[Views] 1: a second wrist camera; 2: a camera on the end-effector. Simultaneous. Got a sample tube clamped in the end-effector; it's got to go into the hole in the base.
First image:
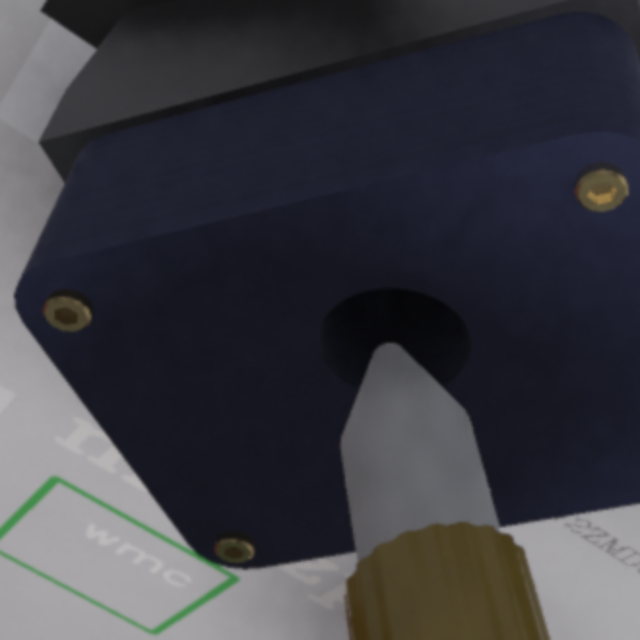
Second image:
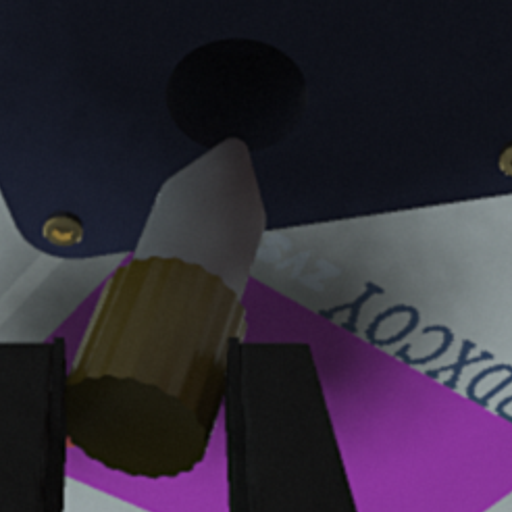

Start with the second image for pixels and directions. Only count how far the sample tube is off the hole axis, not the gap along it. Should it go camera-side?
Yes.
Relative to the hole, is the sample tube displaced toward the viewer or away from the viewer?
Away from the viewer
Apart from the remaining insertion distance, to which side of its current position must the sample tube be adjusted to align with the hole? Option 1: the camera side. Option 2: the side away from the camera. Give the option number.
1
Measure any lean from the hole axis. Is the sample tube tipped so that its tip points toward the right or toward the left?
Its tip points toward the right.
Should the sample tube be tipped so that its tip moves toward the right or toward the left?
Its tip should move toward the left.
